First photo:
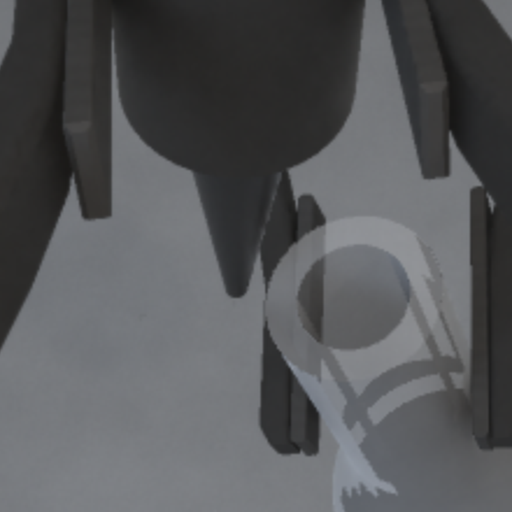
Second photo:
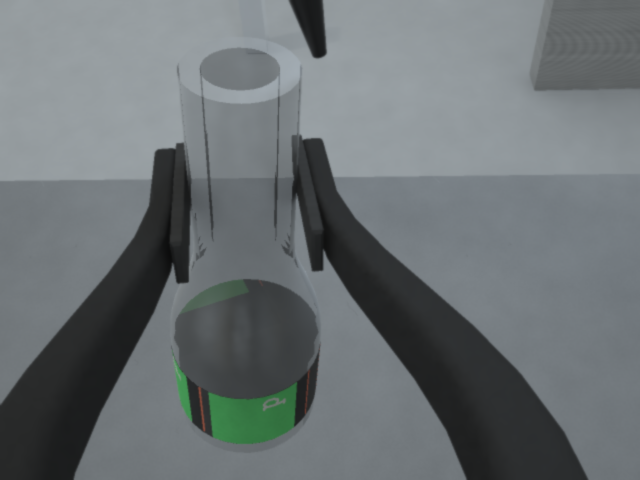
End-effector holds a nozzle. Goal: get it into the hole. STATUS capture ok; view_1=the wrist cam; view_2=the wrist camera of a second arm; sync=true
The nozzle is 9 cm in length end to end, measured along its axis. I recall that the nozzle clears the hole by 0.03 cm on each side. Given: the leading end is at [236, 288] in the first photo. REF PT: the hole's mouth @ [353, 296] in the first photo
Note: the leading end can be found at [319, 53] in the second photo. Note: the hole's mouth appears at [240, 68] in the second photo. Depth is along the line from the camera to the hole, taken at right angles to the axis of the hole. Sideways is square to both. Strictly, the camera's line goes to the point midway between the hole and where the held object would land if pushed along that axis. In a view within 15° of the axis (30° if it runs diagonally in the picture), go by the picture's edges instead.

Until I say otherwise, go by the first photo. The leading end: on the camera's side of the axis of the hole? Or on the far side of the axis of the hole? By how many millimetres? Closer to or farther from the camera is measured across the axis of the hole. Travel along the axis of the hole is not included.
Far side, 6.2 mm

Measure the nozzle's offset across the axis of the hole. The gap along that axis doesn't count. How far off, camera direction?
6.2 mm too far from the camera.

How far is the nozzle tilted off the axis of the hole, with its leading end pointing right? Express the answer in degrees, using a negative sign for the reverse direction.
-15.7

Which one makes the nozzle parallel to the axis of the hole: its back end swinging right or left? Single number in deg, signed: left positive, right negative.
15.7

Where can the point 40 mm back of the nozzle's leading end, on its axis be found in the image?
[238, 45]

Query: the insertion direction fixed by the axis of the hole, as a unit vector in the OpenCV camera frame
[0.16, 0.51, 0.85]

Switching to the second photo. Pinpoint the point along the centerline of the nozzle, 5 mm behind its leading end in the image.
[312, 24]

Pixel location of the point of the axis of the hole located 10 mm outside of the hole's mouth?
[238, 3]

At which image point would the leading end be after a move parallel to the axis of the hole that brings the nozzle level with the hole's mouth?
[318, 68]

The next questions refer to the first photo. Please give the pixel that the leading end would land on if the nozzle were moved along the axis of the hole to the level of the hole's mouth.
[243, 298]
